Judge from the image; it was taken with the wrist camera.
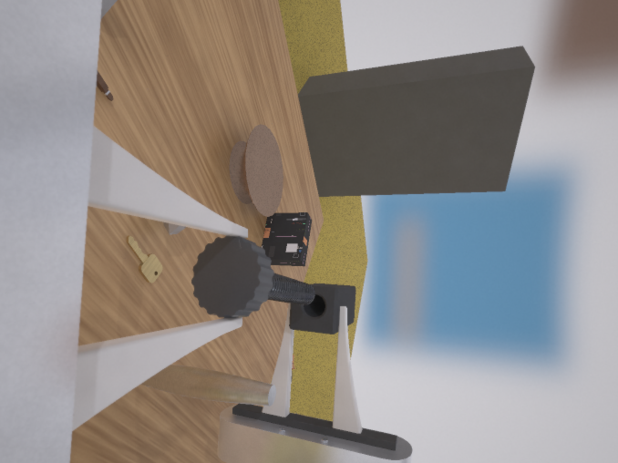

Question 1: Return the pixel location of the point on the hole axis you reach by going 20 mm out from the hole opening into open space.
(304, 308)
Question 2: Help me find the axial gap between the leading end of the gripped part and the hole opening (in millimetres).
21 mm
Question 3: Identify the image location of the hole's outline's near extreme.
(324, 303)
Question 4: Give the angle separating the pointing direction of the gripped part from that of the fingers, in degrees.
9°
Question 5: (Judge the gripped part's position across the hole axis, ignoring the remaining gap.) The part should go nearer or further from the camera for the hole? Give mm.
Further, 2 mm.
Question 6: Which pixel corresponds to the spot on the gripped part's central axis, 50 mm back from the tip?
(270, 286)
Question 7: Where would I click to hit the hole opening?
(313, 305)
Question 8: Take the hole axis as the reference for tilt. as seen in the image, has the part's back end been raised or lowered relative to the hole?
it's been raised.
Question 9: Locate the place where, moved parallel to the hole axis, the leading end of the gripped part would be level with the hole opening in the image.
(314, 293)
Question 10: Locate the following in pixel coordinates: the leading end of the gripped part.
(305, 294)
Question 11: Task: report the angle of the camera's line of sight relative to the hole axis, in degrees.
19°
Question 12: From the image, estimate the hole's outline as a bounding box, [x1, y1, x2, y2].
[302, 294, 324, 317]
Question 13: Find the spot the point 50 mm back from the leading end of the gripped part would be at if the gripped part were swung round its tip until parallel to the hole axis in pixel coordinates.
(275, 298)
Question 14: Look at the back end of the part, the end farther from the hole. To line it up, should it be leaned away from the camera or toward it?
Toward it
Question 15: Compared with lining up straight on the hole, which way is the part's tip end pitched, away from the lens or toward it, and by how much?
Toward the lens, 2°
